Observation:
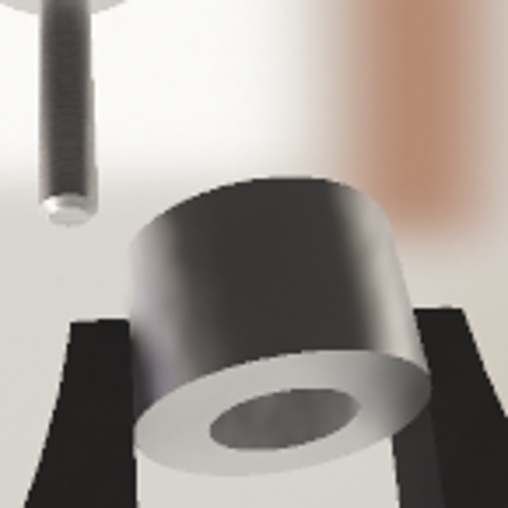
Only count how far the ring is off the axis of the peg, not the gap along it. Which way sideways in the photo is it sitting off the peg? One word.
right

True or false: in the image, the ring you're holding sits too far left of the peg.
False

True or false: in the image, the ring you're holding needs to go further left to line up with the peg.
True

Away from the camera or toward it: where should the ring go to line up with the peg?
Away from it

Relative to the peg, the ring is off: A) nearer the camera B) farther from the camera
A

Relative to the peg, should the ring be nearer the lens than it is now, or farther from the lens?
Farther

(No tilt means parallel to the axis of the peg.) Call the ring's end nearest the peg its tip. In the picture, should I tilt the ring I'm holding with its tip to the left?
No

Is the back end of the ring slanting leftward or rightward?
It slants rightward.

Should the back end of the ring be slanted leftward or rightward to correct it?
It should be slanted leftward.

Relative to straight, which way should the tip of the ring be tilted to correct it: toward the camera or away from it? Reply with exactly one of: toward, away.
toward

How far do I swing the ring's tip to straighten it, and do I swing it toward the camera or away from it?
8°, toward the camera

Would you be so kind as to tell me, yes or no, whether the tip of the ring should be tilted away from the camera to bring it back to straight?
No
